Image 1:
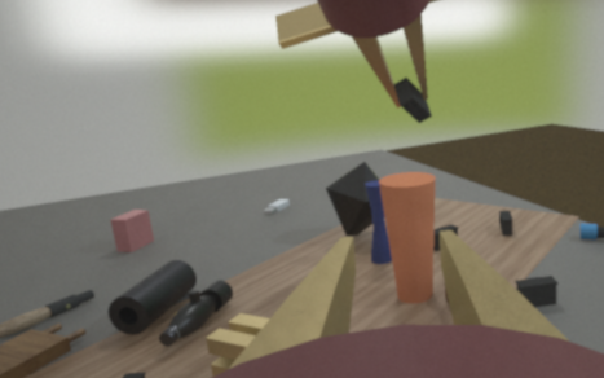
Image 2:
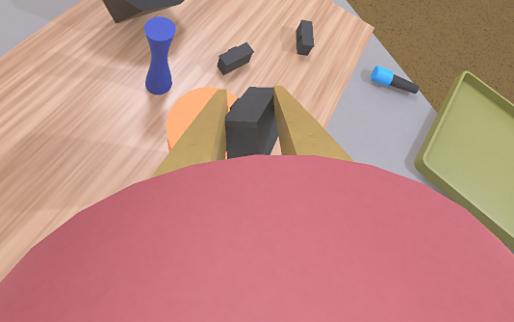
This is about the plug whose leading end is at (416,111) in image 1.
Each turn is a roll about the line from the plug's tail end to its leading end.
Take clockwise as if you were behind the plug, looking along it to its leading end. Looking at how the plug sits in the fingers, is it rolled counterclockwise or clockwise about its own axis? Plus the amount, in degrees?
Clockwise, 18°

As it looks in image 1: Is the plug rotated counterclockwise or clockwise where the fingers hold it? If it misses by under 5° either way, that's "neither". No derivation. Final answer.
Counterclockwise

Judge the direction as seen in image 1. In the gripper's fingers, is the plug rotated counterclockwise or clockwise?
Counterclockwise

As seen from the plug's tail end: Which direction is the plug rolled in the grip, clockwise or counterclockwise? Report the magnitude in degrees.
Clockwise, 18°
